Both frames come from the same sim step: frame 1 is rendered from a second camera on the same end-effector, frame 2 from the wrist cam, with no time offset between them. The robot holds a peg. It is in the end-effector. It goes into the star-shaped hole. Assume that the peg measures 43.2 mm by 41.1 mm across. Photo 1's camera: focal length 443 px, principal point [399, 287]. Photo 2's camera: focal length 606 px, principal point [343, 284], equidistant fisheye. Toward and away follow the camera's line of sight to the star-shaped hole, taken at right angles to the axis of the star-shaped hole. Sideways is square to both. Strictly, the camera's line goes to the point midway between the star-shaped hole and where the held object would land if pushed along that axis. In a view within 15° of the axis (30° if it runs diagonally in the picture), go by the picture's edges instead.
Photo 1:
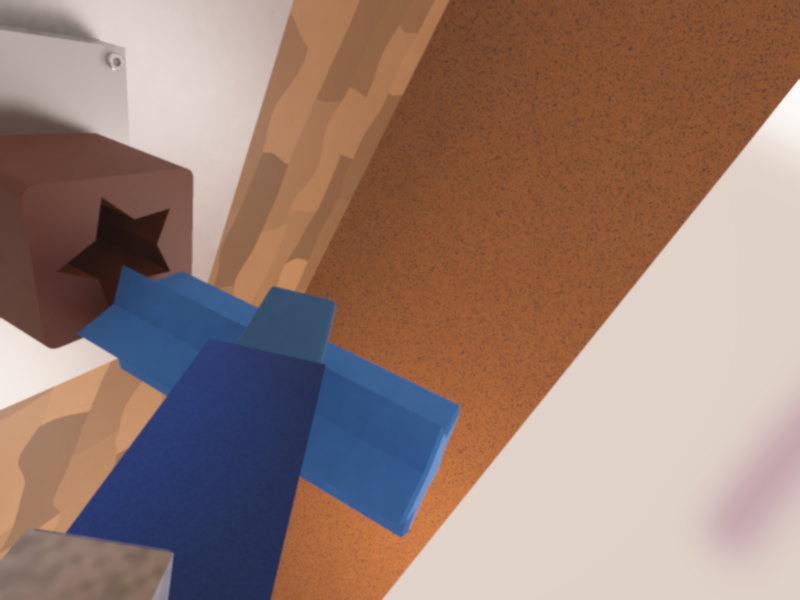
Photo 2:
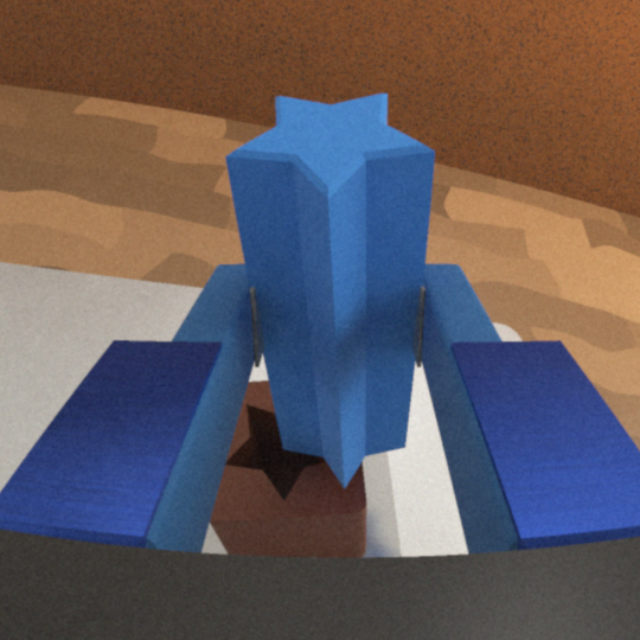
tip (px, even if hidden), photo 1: [137, 312]
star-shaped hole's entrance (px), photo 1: [125, 252]
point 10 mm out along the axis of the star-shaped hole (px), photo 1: [145, 262]
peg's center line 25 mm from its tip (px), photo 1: [185, 338]
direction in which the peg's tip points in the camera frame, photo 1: [-0.88, -0.37, 0.30]
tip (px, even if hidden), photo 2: [344, 433]
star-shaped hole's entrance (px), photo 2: [282, 444]
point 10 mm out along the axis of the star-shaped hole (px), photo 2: [279, 430]
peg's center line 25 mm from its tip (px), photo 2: [342, 395]
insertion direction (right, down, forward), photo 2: [0.03, 0.70, 0.72]
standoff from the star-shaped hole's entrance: 4.9 mm
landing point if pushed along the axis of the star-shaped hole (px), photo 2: [344, 440]
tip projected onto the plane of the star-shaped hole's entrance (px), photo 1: [128, 307]

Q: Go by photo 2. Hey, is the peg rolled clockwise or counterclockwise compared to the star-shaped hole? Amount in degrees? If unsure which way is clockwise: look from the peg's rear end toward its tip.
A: 5 degrees clockwise

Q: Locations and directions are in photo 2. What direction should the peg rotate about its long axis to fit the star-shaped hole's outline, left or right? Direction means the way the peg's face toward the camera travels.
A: right

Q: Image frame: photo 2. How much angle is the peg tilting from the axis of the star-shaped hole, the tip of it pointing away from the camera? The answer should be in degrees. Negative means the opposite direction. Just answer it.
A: 0

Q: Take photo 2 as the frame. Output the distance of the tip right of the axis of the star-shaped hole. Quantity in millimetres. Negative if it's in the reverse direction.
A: 22.8

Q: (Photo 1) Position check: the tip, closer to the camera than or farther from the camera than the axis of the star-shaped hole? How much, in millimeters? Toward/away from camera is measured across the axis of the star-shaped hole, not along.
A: 15.4 mm farther

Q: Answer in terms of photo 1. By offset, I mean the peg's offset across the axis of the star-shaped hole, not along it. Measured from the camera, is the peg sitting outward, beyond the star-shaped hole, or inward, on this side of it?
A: Outward
